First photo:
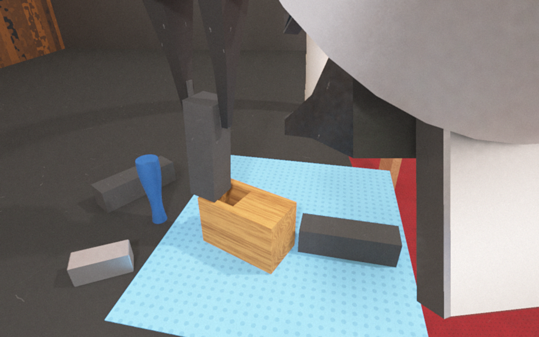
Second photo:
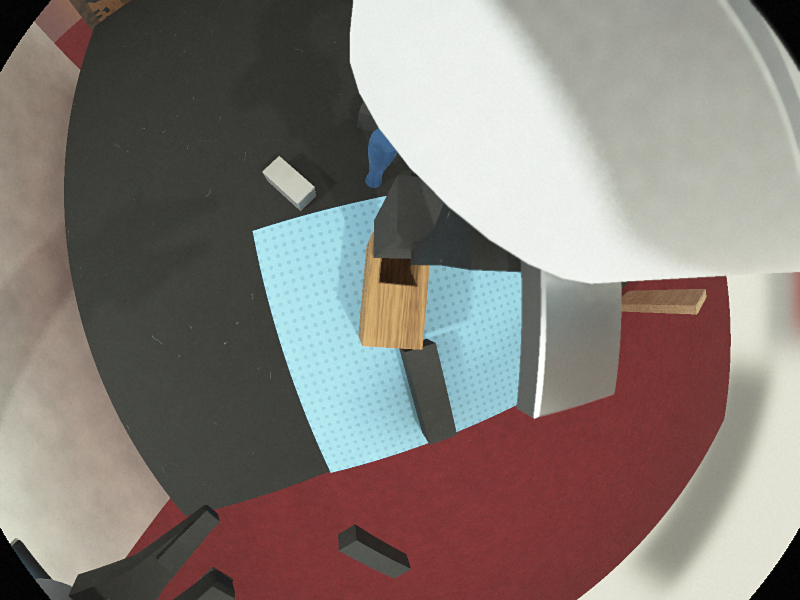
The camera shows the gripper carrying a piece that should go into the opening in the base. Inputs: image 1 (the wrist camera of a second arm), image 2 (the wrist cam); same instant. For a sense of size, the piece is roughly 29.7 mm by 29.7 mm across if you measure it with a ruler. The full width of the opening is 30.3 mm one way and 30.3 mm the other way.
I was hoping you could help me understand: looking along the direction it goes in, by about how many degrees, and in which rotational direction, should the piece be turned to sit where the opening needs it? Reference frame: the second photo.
5° clockwise
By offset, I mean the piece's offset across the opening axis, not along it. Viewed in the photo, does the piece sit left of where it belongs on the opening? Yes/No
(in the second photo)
Yes
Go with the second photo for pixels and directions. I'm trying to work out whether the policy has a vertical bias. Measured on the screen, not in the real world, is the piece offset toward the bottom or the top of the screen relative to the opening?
Top
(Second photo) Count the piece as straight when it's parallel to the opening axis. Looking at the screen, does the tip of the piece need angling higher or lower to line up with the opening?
Lower
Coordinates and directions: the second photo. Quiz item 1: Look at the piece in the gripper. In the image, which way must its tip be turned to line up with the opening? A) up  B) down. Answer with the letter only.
B
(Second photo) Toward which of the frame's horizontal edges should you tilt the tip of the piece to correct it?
Toward the bottom edge
